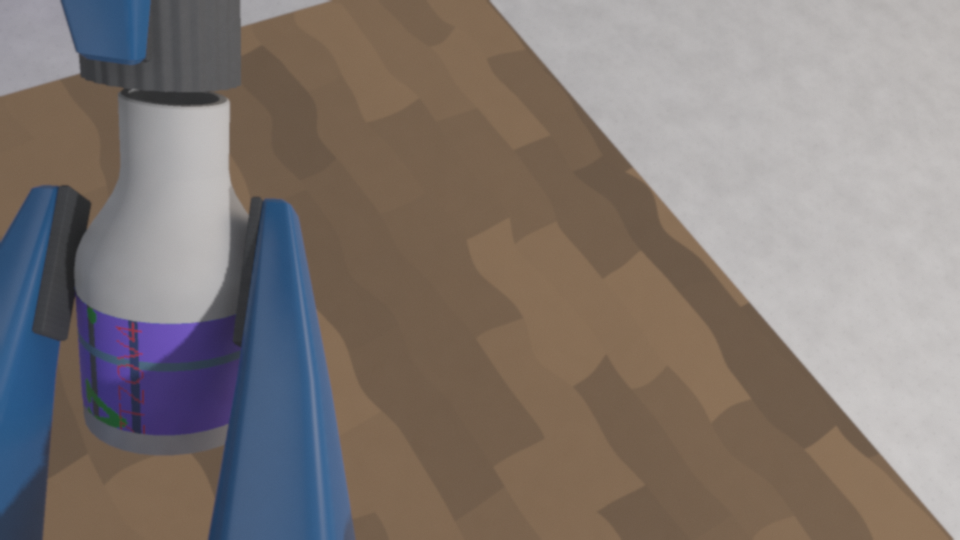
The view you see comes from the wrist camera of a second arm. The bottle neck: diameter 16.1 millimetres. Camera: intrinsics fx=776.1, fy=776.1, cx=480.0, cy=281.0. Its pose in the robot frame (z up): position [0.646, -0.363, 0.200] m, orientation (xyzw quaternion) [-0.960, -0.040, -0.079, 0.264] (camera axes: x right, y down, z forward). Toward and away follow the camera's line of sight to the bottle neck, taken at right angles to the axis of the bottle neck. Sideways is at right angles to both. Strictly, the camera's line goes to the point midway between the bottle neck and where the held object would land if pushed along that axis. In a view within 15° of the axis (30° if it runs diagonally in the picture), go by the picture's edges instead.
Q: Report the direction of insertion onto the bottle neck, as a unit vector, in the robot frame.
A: [0.02, -0.59, -0.81]
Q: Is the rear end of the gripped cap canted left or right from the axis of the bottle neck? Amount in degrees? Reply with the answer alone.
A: 1 degree left
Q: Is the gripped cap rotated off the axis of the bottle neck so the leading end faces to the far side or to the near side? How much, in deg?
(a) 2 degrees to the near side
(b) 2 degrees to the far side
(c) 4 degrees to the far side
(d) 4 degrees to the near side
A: a
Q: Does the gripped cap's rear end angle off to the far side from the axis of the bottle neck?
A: yes
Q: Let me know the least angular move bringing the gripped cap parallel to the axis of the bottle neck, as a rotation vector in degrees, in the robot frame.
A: [1, 2, -1]
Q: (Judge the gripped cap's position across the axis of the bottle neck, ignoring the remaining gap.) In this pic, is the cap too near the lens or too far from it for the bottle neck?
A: Too far
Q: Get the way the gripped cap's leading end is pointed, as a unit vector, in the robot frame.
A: [0.05, -0.61, -0.79]
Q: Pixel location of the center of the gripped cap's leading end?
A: (163, 78)
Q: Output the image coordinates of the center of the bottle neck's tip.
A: (175, 95)
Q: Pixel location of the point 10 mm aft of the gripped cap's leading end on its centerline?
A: (160, 10)
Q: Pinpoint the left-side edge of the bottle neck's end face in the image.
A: (118, 91)
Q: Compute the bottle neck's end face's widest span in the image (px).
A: 112
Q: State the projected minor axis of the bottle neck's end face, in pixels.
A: 21
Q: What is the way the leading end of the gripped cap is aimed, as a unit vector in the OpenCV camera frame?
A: [-0.11, 0.92, 0.37]
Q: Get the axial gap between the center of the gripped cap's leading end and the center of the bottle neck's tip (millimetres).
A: 2
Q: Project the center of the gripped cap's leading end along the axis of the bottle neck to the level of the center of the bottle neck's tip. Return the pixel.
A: (163, 93)
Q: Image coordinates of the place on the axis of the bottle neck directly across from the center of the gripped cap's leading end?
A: (174, 81)
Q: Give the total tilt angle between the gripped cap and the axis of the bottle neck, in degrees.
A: 2
